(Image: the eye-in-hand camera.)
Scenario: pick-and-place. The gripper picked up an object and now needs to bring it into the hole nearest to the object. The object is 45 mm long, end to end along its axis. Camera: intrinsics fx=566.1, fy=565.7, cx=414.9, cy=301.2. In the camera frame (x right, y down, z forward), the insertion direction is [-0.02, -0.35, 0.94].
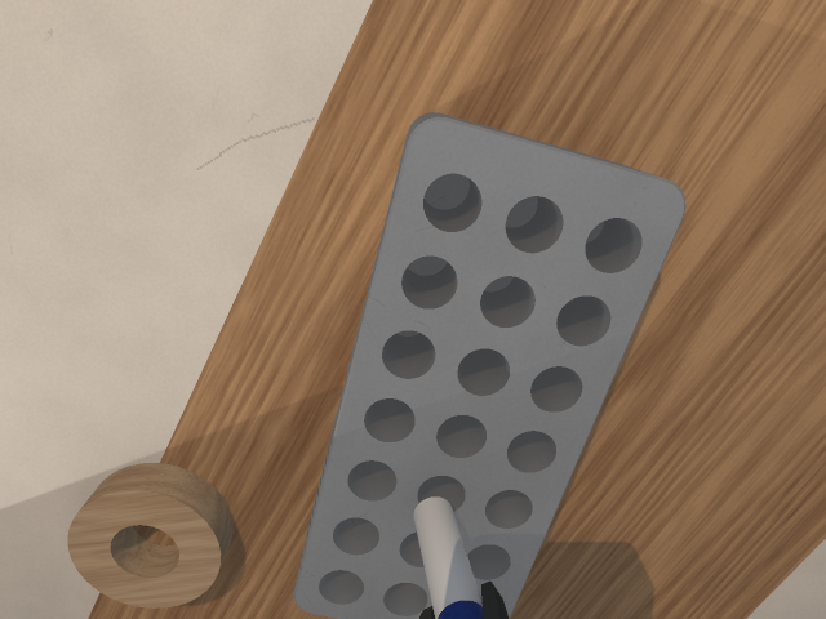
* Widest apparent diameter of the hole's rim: 48 px
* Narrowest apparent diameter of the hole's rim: 39 px
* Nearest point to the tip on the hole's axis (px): (442, 505)

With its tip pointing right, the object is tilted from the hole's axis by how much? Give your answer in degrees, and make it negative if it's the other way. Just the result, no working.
-8

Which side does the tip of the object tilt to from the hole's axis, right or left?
Left

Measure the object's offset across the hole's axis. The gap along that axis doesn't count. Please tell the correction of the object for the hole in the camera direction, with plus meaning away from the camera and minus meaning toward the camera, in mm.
-2.0 mm

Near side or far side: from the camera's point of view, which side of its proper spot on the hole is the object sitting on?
Far side
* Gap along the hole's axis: 4.1 mm
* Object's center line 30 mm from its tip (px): (457, 603)
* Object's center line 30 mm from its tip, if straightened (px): (439, 609)
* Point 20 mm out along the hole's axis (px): (446, 551)
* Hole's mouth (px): (441, 495)

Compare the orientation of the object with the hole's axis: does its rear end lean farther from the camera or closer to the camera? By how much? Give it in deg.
Closer, 2°

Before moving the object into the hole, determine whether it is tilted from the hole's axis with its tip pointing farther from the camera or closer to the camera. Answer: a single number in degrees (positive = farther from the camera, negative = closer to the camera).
2

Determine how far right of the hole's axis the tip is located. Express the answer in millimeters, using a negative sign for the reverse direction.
-2.6

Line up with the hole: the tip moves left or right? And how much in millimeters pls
Right, 2.6 mm
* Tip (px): (432, 512)
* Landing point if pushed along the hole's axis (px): (432, 502)
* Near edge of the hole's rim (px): (440, 475)
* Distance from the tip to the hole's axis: 3.3 mm
